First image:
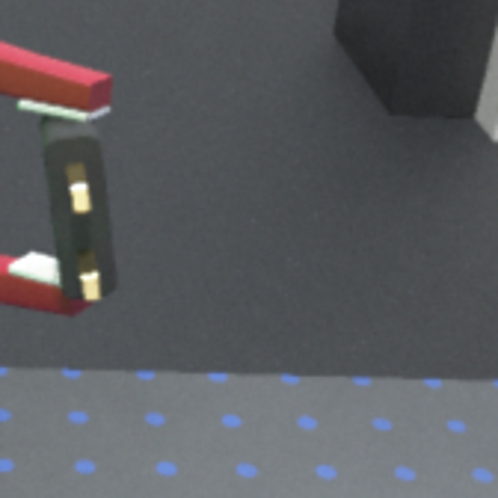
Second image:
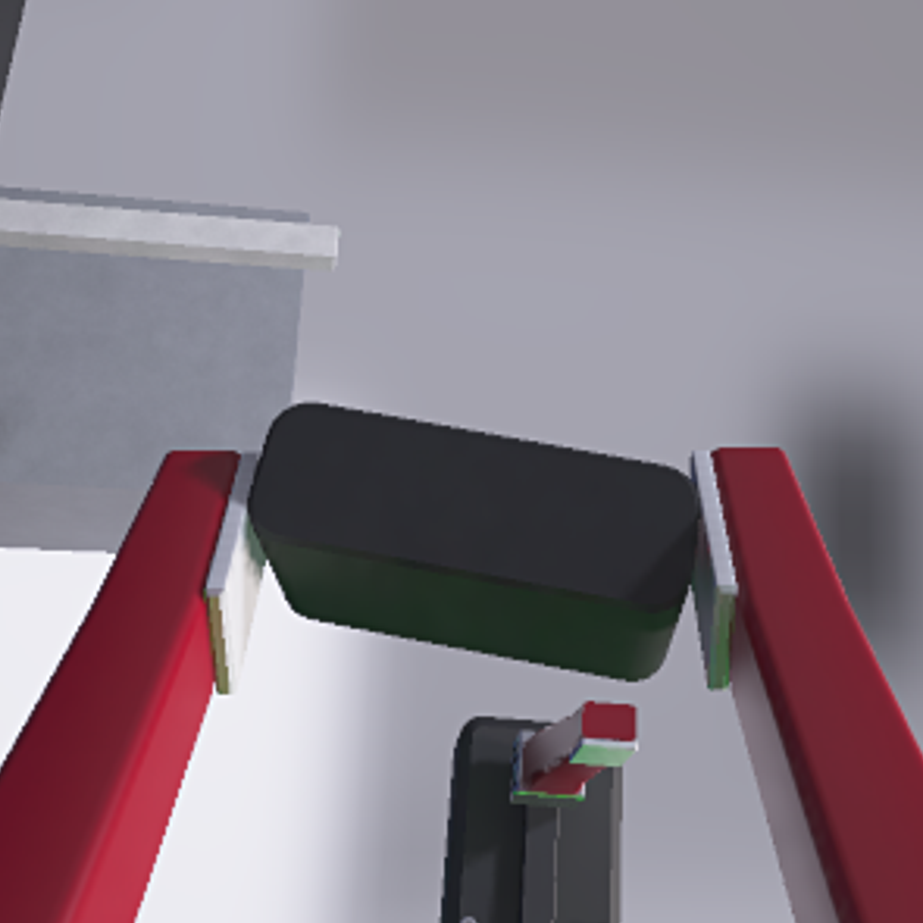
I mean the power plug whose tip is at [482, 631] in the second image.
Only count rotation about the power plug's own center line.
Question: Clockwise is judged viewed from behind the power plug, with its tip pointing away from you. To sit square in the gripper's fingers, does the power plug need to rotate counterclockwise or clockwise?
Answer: counterclockwise
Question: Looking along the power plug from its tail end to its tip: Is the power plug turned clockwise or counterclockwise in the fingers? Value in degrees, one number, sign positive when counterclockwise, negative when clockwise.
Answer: -11
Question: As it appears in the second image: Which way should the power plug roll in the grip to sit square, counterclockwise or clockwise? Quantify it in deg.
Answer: counterclockwise, 11°
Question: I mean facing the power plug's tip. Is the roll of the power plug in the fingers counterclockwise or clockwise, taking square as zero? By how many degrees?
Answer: counterclockwise, 11°
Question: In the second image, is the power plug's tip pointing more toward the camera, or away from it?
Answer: away
